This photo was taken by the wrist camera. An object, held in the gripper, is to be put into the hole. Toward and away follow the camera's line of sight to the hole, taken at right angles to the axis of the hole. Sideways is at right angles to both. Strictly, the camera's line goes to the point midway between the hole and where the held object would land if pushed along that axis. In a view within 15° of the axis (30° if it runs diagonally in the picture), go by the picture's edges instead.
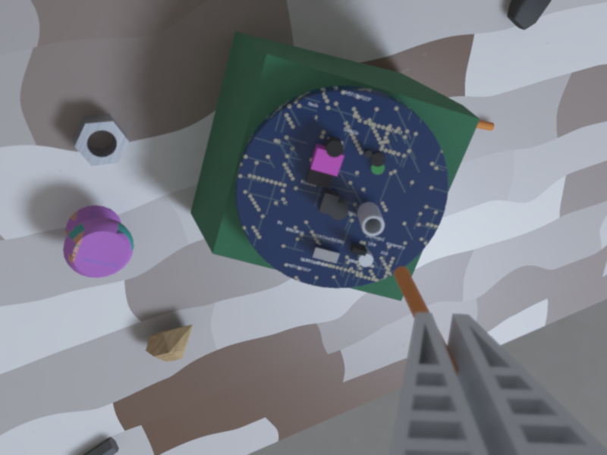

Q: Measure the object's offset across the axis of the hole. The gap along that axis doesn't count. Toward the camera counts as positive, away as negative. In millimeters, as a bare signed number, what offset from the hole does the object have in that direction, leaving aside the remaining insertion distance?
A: 2.5
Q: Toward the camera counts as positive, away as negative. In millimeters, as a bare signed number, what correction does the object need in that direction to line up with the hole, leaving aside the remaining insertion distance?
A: -2.5
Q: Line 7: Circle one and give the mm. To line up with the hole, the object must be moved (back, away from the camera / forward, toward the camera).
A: Back, away from the camera, 2.5 mm
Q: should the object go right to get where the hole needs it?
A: no
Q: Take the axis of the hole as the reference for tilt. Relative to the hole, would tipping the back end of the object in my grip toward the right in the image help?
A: No
